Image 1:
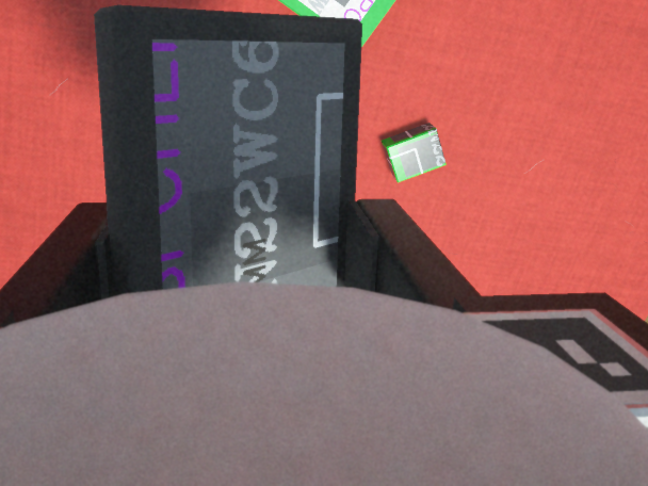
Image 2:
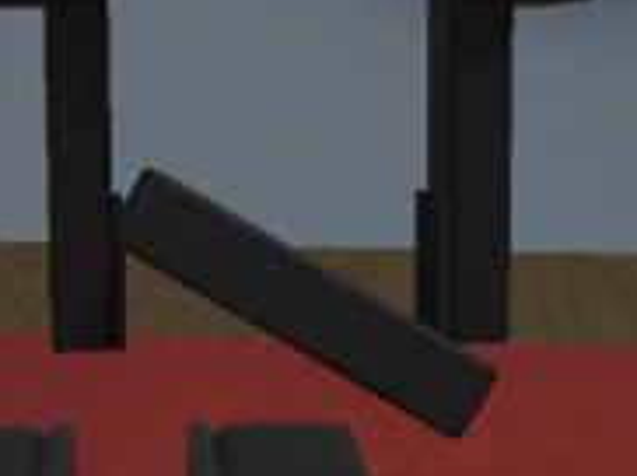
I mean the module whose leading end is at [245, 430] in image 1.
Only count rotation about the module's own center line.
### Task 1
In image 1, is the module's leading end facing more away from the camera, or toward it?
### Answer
Away

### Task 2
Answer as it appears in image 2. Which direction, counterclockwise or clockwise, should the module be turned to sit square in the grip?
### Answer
Counterclockwise

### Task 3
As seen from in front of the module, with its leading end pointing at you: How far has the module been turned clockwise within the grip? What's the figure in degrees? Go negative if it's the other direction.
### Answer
+31

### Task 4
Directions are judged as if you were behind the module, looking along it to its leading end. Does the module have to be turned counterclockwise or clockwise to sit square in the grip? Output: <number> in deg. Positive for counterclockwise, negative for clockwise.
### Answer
-31

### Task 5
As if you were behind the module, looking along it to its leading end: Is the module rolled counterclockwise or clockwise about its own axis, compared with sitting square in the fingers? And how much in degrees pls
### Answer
Counterclockwise, 31°
